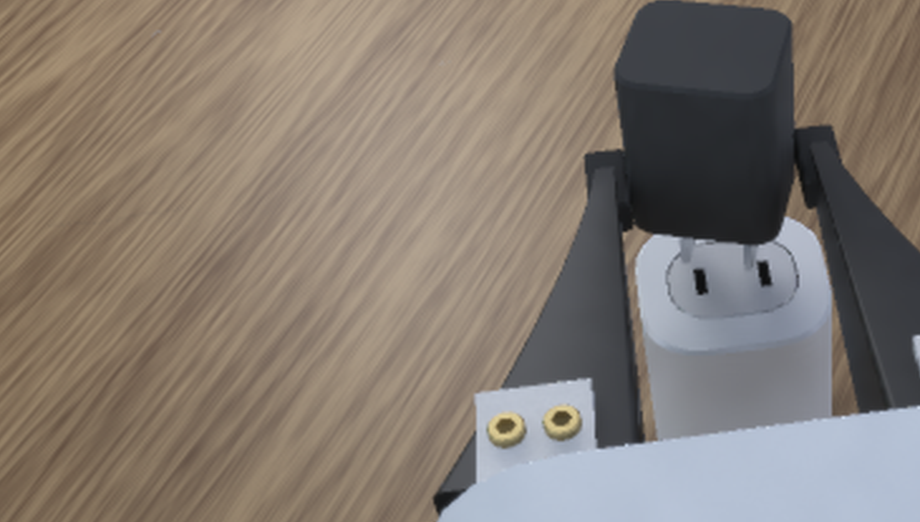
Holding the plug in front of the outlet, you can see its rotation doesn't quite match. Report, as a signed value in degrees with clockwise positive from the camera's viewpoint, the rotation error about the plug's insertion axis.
+19.0 degrees
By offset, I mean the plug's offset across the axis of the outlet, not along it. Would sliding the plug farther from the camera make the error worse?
Yes
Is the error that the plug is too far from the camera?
Yes
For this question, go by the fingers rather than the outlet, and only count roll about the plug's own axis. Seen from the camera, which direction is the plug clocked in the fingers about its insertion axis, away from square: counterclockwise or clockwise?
clockwise
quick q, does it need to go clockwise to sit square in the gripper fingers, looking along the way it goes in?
no
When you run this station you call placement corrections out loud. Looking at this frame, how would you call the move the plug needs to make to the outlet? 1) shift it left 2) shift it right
2
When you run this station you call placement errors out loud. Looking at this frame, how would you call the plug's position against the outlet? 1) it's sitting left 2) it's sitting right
1
